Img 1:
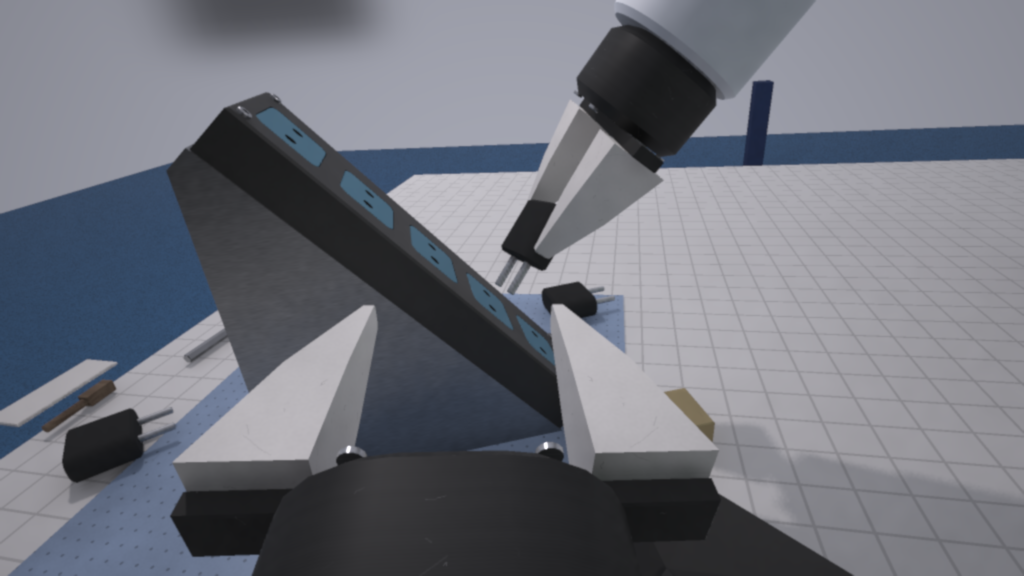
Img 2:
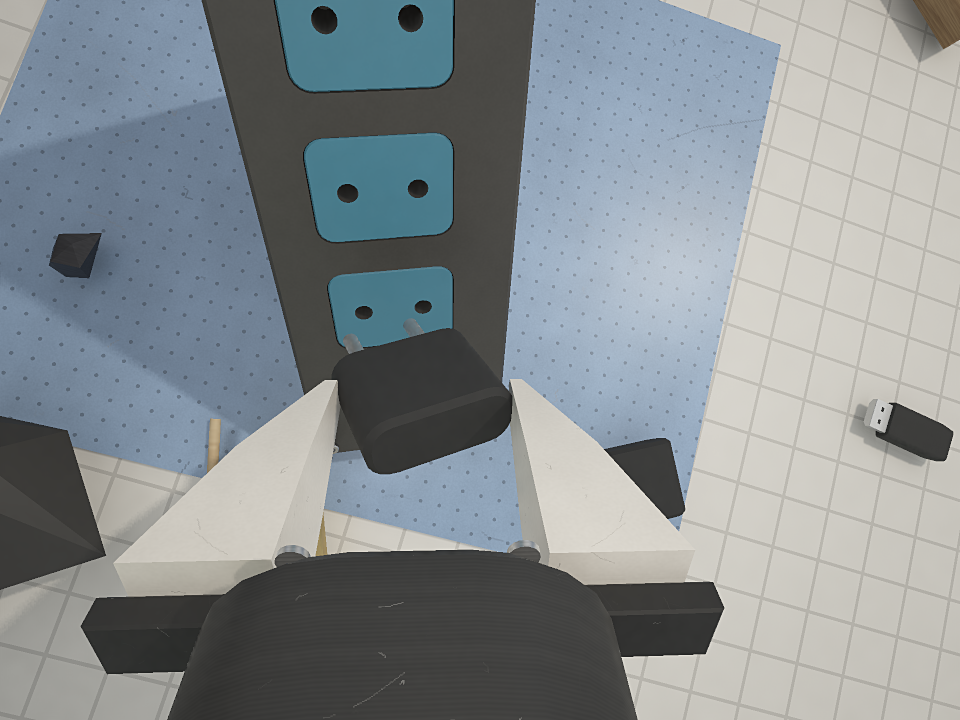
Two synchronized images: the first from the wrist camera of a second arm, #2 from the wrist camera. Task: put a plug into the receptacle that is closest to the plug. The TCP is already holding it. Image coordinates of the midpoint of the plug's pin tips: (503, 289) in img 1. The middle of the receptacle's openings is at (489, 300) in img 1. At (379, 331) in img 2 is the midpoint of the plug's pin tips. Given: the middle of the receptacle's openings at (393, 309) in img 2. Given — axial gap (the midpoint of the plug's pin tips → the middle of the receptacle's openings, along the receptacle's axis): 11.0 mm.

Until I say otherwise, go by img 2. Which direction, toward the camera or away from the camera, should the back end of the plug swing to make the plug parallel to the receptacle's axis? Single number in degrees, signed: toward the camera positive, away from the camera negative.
-9.7

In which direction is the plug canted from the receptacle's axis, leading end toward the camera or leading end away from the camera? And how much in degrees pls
Away, 9.7°

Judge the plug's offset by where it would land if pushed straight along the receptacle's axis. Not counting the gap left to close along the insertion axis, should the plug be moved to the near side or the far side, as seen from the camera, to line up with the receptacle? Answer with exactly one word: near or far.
far

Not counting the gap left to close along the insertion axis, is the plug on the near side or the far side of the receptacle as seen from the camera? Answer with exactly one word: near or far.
near
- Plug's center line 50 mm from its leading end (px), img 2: (442, 430)
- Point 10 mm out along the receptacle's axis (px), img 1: (502, 288)
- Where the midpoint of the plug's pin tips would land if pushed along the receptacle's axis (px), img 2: (377, 308)
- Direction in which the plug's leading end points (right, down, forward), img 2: [-0.43, -0.52, 0.74]
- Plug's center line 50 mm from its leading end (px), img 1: (550, 210)
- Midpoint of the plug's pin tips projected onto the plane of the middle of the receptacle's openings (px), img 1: (489, 303)

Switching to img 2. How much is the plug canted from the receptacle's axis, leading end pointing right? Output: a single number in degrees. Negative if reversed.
-14.4

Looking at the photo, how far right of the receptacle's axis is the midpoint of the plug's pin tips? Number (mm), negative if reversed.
-5.1

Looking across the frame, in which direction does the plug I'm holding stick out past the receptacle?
To the left.
